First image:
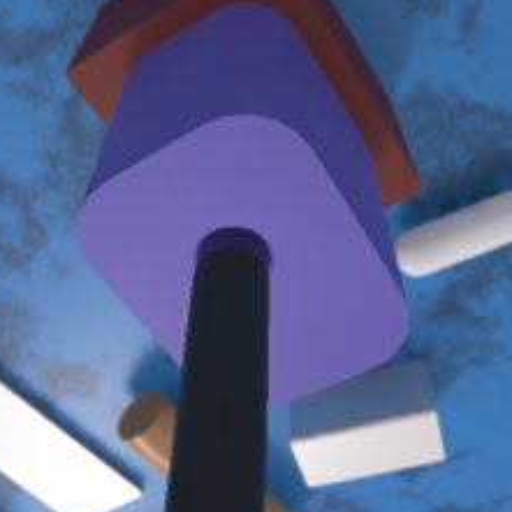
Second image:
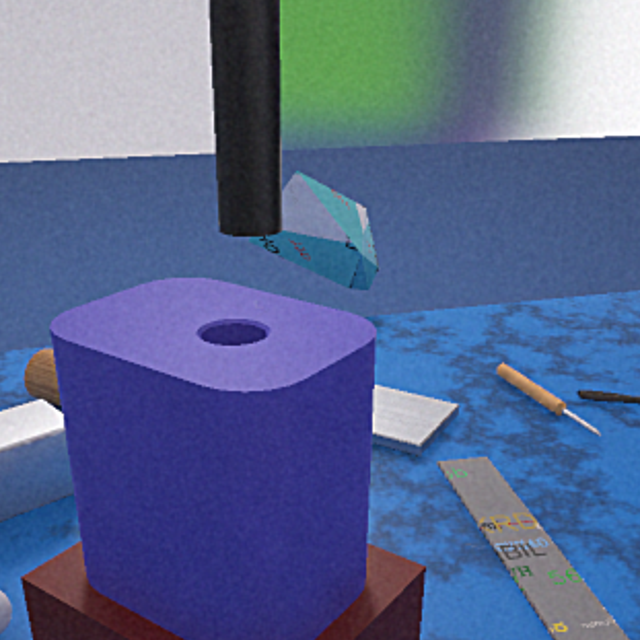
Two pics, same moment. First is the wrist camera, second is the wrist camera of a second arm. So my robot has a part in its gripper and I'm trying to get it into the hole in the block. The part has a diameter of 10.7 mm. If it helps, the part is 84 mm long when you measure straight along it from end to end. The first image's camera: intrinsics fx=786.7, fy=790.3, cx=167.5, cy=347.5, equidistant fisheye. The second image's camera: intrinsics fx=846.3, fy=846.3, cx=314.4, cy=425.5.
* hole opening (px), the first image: (233, 260)
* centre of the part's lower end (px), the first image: (231, 278)
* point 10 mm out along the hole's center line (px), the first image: (232, 295)
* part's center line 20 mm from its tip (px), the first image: (224, 384)
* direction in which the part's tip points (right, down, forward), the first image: [0.10, -0.70, 0.71]
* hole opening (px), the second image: (233, 331)
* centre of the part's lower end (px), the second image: (250, 230)
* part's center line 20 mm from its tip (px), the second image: (247, 103)
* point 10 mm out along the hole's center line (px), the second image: (231, 281)
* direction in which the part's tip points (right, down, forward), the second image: [0.00, 0.91, 0.42]
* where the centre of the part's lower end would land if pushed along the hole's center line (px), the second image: (254, 356)
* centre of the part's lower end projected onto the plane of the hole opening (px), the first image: (234, 194)
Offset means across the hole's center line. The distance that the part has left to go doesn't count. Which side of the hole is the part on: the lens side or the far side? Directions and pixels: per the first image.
the lens side
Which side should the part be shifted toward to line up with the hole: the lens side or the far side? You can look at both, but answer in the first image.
the far side
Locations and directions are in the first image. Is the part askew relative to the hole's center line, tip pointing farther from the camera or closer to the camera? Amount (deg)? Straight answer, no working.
3 degrees closer
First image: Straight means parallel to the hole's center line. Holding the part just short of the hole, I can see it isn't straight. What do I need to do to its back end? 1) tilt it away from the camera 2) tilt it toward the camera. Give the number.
2
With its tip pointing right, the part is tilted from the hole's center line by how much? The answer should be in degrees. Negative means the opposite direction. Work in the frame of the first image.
1
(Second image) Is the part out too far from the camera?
No
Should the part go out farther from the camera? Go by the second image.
Yes
